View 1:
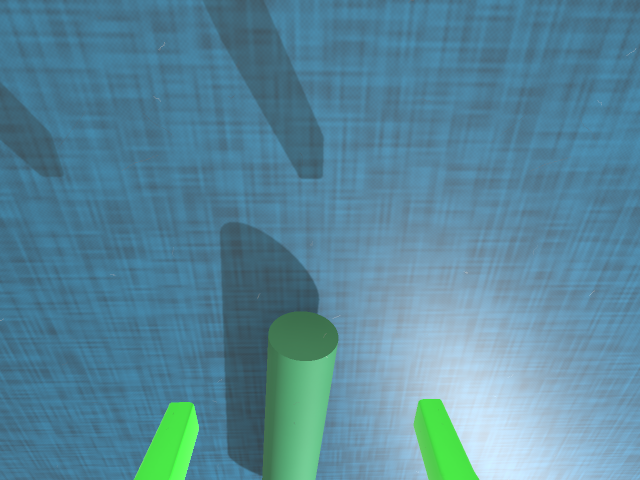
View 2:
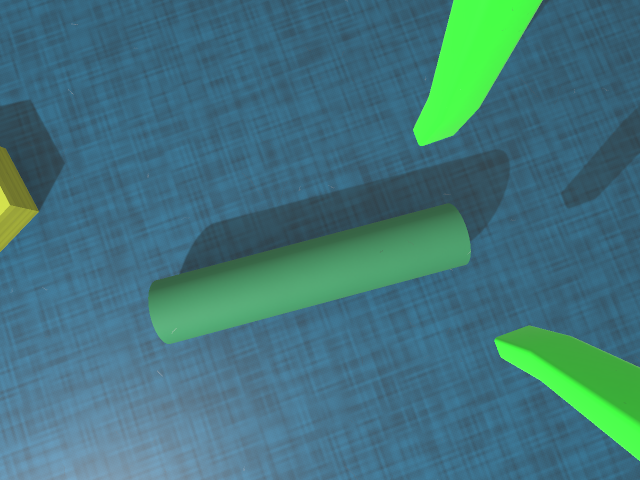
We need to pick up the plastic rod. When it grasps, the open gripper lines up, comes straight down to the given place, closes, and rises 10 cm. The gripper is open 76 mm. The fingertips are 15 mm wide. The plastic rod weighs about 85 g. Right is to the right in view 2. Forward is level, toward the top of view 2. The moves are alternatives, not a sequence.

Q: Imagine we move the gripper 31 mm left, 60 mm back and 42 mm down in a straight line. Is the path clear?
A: No

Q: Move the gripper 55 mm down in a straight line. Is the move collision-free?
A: No

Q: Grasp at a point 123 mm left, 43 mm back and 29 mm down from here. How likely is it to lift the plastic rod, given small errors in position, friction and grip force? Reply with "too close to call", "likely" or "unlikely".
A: too close to call
